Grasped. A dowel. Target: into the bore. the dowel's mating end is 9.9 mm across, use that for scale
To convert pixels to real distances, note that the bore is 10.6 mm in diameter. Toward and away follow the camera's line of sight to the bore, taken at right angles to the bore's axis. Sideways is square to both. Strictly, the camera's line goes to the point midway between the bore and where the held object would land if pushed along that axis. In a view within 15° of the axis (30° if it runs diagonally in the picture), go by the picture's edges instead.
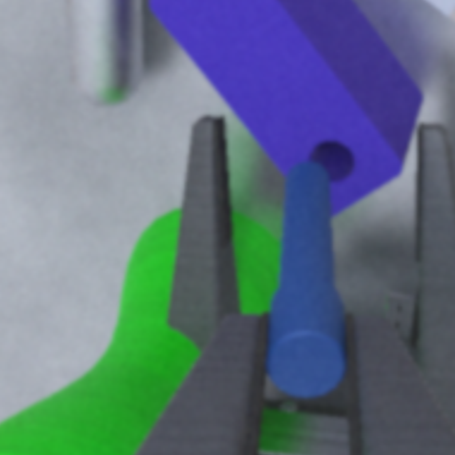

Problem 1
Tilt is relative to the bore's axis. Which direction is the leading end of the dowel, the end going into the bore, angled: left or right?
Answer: left
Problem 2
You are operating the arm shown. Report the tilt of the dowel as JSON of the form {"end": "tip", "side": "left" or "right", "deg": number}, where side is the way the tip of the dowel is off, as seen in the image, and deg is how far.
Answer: {"end": "tip", "side": "left", "deg": 11}
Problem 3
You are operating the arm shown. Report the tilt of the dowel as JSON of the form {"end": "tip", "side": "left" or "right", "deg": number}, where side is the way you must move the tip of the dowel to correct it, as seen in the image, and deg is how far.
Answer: {"end": "tip", "side": "right", "deg": 11}
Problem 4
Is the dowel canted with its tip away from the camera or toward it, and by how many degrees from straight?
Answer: Tip away from the camera, 6°
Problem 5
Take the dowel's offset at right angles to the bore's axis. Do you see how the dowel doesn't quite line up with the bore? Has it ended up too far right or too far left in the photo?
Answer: It's ended up too far left.
